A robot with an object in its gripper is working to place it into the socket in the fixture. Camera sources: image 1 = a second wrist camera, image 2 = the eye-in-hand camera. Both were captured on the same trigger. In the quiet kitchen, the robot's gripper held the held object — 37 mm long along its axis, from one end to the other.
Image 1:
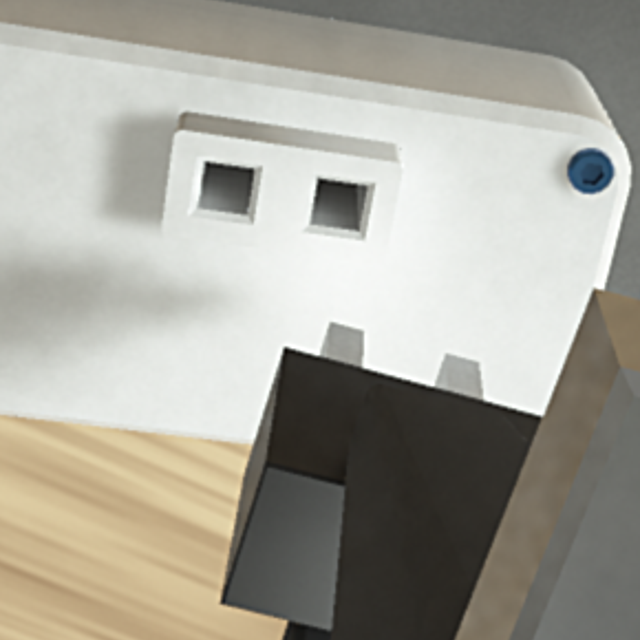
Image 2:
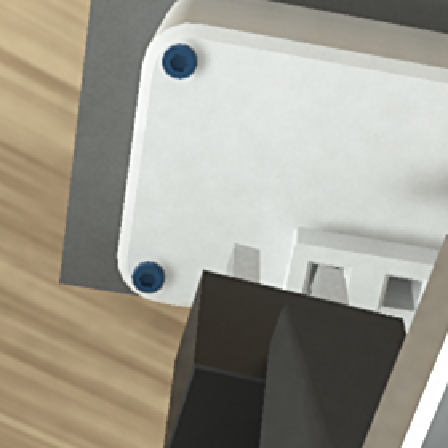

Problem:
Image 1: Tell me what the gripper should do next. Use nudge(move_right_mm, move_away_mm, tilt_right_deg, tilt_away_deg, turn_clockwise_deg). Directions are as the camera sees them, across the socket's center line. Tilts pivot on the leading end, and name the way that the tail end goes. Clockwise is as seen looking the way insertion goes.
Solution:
nudge(-11.5, -11.4, 3, 2, -7)
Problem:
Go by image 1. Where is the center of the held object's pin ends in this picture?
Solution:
x=399, y=357
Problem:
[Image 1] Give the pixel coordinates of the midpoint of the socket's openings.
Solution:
x=282, y=199
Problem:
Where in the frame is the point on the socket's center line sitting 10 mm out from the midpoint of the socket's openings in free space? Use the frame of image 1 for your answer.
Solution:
x=280, y=237
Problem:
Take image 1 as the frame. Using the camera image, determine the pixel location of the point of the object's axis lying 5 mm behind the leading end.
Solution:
x=400, y=380
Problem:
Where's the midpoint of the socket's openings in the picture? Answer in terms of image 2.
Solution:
x=364, y=290
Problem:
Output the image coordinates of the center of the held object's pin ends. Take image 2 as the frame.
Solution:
x=285, y=267
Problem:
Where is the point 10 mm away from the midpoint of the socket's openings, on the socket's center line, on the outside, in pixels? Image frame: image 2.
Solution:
x=367, y=322
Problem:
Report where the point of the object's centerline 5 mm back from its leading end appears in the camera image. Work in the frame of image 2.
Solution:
x=286, y=286
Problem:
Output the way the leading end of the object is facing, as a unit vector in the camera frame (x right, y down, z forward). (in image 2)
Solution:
[-0.08, -0.39, 0.92]
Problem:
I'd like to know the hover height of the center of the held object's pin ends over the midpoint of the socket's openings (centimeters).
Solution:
1.5
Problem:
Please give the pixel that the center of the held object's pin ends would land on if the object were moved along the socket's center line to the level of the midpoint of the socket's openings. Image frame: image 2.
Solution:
x=288, y=223
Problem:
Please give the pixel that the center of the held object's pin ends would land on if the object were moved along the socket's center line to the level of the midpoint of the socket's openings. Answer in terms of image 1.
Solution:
x=392, y=292
